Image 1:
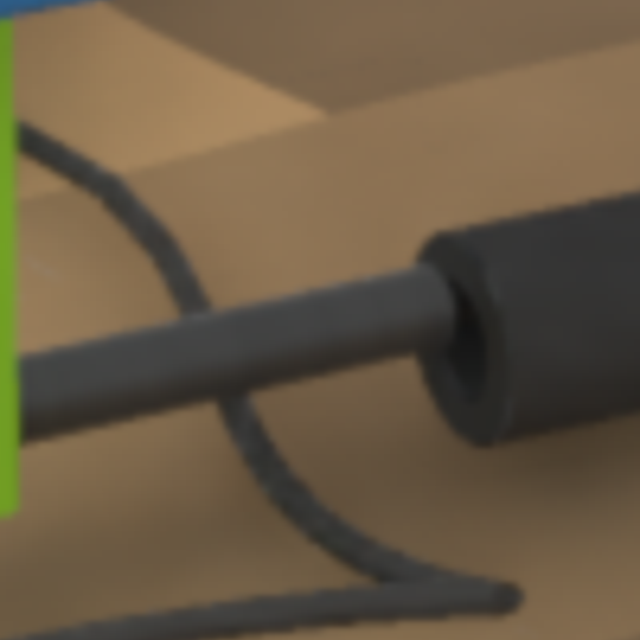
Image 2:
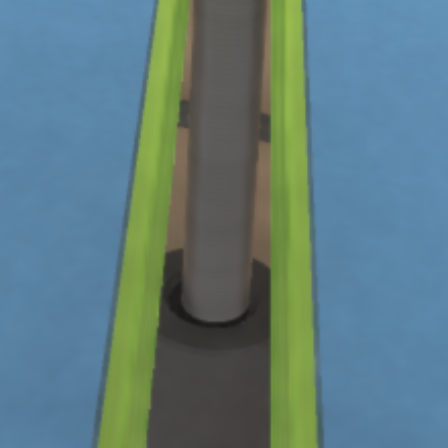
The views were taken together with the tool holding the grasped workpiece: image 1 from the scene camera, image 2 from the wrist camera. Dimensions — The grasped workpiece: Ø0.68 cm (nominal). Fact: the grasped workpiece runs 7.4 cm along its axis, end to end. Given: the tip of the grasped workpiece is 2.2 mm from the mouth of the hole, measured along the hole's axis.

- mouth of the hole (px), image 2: (211, 296)
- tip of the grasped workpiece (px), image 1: (430, 307)
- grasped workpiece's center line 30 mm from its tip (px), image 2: (228, 39)

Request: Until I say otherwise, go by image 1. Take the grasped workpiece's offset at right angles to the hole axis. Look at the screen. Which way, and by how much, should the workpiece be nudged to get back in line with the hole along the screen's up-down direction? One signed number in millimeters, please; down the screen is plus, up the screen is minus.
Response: +3.0 mm

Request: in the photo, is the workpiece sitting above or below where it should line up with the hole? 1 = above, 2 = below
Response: 1
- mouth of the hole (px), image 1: (457, 340)
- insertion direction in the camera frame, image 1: [0.95, -0.19, 0.26]
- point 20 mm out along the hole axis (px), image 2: (236, 129)

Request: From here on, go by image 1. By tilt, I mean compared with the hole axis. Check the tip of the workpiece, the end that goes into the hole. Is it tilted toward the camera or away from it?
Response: Away from it
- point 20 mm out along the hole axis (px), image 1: (223, 390)
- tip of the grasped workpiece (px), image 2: (215, 299)
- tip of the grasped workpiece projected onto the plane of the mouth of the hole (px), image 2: (213, 316)
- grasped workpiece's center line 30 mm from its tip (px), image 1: (89, 385)

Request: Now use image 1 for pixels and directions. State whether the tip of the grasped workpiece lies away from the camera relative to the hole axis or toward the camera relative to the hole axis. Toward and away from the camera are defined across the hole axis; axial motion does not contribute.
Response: toward

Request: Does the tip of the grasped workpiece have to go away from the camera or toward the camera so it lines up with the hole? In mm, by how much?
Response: away, 1.3 mm
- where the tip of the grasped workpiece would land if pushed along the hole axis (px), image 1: (456, 301)

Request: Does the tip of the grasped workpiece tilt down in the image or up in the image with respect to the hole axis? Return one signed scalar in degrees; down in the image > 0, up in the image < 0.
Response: -1
